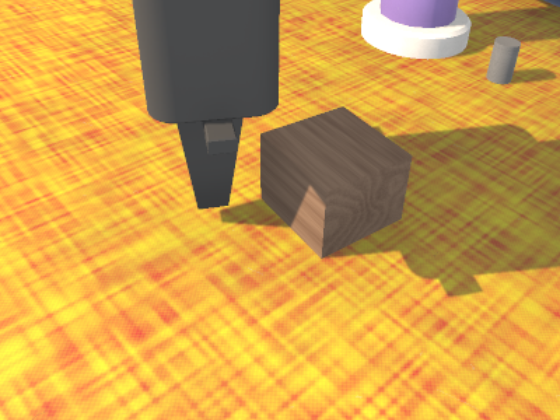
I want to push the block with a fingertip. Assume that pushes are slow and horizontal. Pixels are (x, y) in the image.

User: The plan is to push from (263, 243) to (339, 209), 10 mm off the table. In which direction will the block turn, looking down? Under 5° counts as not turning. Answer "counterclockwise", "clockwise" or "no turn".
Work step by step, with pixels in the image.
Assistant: In the image, it goes mostly right.
The center of mass is at (333, 177). Projected to the push's height, it's at (331, 193).
The push's line passes below the center of mass.
Pushing right, below the center of mass, turns it counterclockwise.
Answer: counterclockwise
